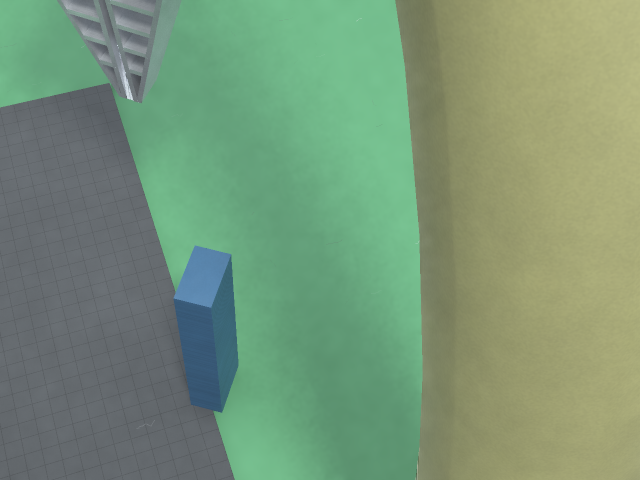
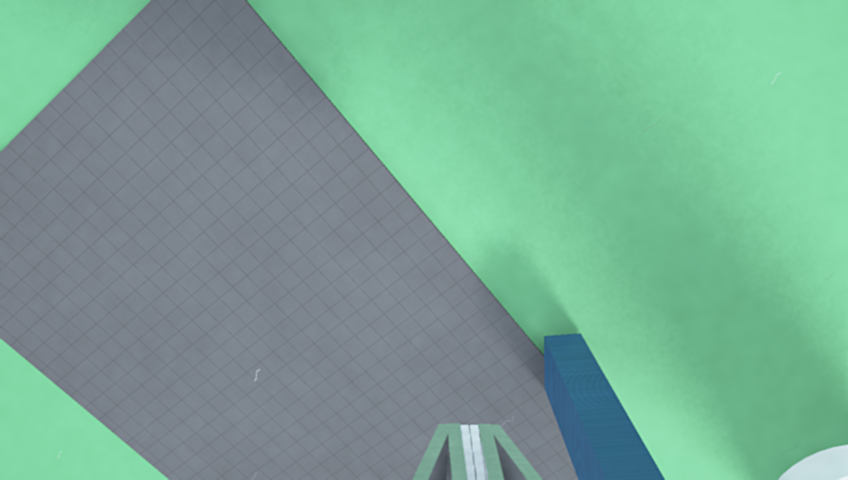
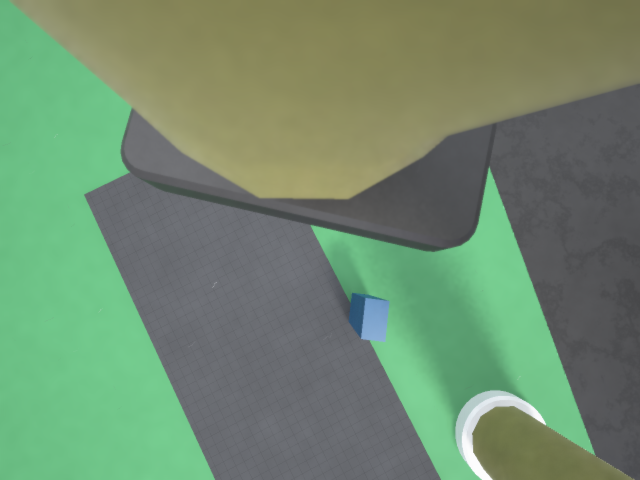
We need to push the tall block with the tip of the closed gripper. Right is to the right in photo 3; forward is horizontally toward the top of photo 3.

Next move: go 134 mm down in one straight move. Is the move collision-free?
Yes
